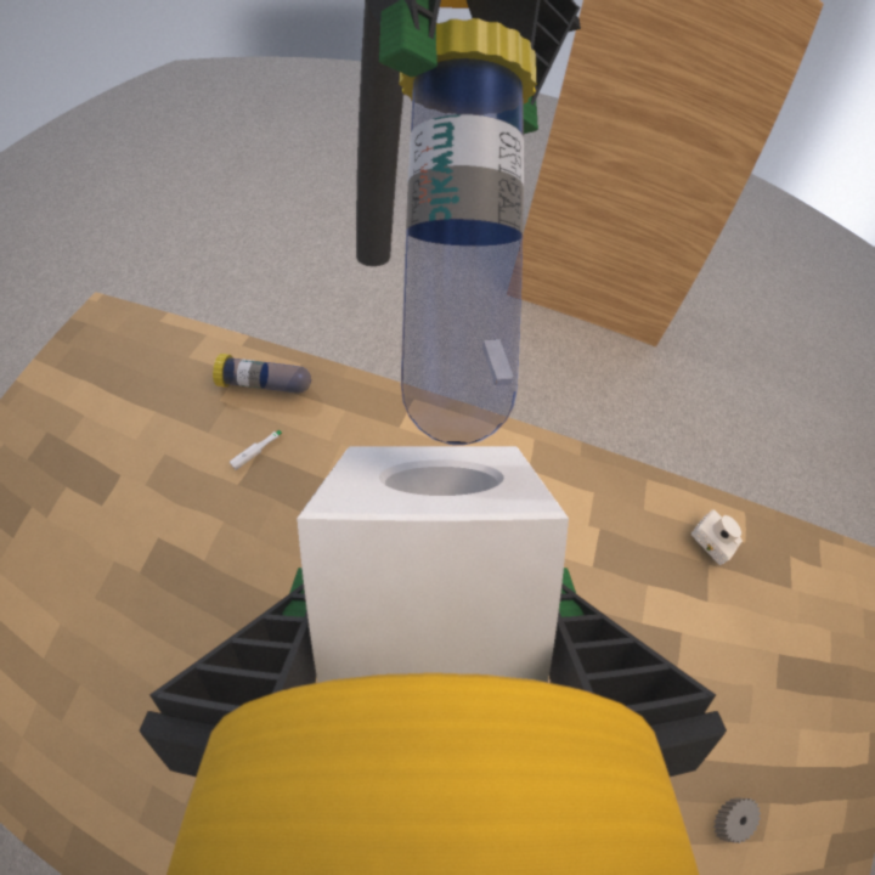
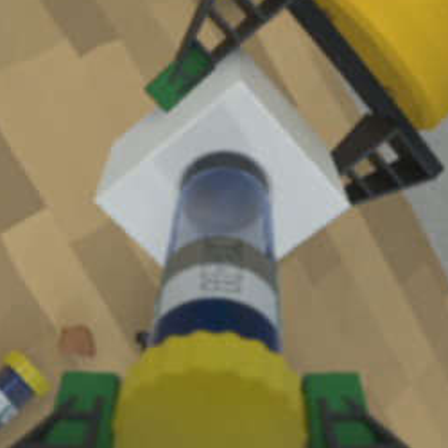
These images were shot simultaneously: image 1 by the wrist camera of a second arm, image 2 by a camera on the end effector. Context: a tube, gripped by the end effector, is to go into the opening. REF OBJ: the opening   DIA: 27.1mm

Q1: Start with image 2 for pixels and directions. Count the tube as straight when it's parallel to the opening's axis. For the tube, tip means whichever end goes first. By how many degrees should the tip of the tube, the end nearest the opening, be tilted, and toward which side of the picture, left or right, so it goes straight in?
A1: 2° to the left
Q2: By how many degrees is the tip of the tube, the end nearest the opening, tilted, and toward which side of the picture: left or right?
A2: 2° to the right
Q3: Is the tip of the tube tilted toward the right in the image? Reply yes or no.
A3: yes
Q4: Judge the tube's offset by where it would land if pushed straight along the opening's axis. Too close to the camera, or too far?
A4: Too close.
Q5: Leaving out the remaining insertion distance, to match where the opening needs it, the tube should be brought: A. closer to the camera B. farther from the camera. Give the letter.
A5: B
